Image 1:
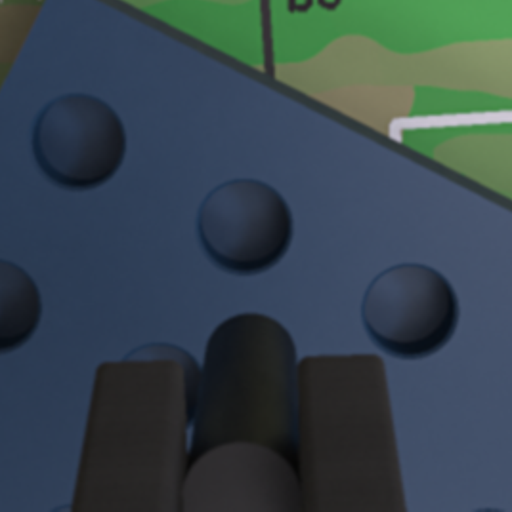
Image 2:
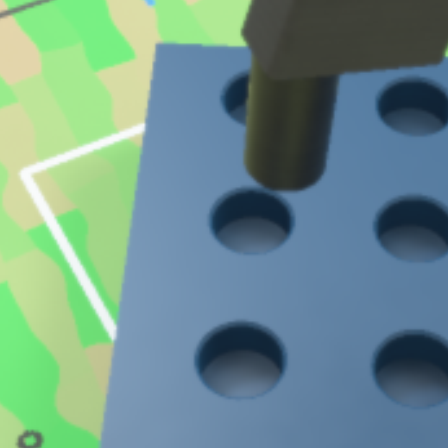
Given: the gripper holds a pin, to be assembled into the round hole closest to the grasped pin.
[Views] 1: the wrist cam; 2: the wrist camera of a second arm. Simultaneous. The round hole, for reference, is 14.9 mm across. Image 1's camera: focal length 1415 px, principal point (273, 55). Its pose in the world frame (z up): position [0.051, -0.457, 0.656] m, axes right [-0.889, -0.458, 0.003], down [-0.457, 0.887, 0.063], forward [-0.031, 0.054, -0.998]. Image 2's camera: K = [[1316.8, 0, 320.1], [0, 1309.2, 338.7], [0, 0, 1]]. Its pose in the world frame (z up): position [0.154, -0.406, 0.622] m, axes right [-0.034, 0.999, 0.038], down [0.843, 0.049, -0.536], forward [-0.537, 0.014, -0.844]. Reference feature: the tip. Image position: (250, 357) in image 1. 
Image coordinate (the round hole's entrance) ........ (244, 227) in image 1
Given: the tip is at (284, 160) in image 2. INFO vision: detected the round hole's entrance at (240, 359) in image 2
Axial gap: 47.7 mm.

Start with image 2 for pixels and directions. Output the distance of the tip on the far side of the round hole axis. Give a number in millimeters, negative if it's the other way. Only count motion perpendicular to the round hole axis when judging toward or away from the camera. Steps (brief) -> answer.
Tip at (284, 160), round hole at (240, 359)
Gap along the axis ≈ 47.7 mm
Pushed straight in, it lands at (280, 335)
Its miss has a component of 23.7 px farther from the camera
Scale that way ≈ 4.82 px/mm
Offset = 23.7 / 4.82 = 4.9 mm
=> 4.9
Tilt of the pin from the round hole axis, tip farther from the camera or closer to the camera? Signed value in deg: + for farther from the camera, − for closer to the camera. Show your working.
If it were straight, the pin would be seen about 40° from end-on
It's seen about 41° from end-on
Its tail end leans 41 - 40 = 1° farther from the camera, so its tip points closer to the camera
=> -1
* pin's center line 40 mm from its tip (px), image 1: (242, 489)
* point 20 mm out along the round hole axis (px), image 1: (241, 251)
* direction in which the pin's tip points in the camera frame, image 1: [0.01, -0.13, 0.99]
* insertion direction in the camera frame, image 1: [0.00, -0.06, 1.00]
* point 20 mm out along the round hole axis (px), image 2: (239, 294)
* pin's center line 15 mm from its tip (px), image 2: (293, 87)
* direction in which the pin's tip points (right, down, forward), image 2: [-0.10, 0.55, 0.83]
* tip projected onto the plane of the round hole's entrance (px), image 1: (254, 277)
